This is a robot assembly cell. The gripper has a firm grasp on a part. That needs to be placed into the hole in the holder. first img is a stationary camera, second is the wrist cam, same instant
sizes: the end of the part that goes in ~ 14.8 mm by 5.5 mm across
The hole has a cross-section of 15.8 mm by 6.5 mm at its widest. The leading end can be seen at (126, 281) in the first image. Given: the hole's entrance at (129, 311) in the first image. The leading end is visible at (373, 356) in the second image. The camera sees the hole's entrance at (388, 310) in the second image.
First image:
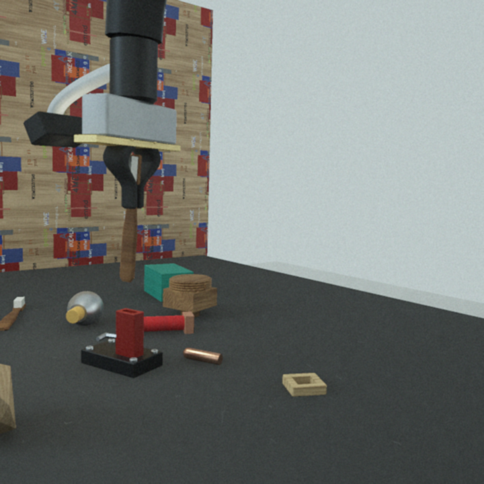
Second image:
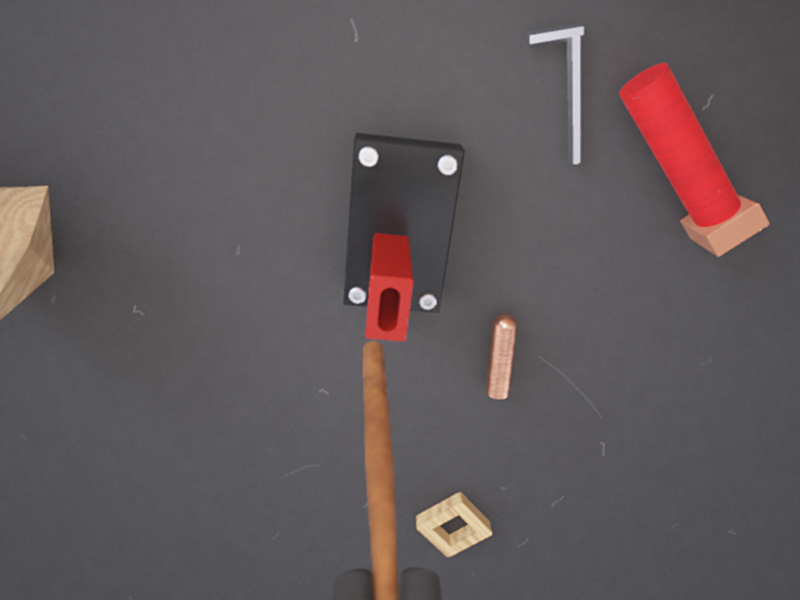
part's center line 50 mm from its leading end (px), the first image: (130, 225)
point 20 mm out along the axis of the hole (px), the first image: (130, 289)
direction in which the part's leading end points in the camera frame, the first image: [-0.09, 0.99, 0.08]
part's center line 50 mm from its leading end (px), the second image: (381, 508)
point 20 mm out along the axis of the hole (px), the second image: (388, 342)
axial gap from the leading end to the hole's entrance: 28 mm
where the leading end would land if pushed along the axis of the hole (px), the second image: (375, 308)
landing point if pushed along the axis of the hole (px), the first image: (126, 312)
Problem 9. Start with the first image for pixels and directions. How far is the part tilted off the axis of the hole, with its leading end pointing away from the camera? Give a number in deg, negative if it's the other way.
-1
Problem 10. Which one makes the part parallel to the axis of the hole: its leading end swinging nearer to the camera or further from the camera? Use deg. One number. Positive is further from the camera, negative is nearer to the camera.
1
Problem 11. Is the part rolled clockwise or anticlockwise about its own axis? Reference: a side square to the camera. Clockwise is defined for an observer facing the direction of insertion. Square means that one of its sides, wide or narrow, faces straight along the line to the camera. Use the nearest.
clockwise
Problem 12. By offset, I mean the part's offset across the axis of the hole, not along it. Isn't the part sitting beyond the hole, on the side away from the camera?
No
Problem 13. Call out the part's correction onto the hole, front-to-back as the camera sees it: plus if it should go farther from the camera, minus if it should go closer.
+3 mm
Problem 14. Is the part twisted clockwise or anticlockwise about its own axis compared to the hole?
anticlockwise
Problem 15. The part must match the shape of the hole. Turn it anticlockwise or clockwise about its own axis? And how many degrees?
clockwise, 7°
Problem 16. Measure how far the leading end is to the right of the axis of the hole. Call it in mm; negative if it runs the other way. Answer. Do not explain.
-3
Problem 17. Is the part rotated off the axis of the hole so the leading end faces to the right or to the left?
left
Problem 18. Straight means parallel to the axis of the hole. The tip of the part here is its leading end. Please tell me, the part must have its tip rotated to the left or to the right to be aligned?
To the right.
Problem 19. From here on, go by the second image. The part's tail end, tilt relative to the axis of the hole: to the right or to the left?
right
